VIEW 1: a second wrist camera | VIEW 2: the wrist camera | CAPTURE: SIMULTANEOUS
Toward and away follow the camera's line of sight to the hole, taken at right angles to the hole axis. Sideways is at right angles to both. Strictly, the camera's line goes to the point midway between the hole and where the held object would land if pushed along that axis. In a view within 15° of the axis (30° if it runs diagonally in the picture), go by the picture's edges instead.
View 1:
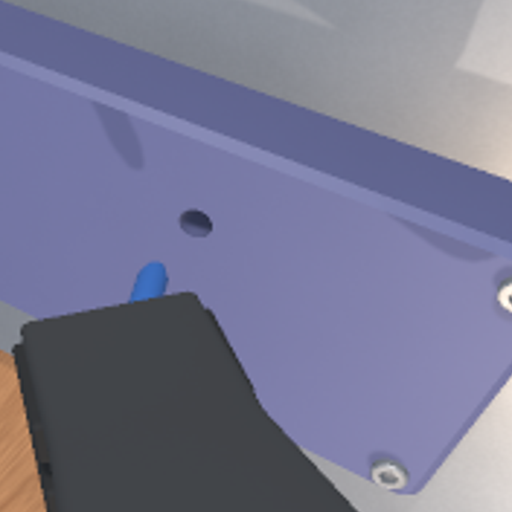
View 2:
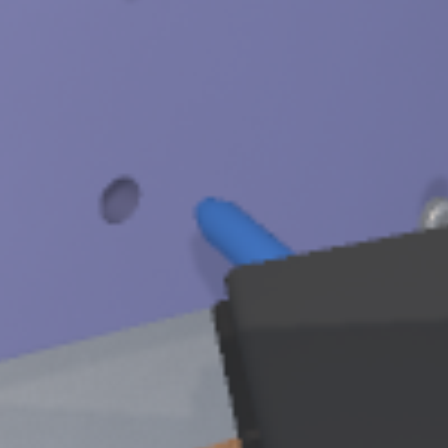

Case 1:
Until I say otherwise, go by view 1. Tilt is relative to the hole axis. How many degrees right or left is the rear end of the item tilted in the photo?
8° right.
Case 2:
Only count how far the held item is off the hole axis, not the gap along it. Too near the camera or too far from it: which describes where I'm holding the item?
Too far from it.
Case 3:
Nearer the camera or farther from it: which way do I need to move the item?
Nearer the camera.
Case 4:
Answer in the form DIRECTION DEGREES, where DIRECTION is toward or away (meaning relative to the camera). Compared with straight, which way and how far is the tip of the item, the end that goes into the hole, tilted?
away 7
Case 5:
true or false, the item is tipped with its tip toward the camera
false
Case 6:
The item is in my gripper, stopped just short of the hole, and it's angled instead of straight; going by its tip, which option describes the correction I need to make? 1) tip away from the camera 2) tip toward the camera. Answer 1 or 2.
2
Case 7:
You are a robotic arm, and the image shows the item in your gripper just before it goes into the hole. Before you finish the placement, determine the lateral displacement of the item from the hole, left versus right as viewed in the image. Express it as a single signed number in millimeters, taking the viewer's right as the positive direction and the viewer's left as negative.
-1.5 mm
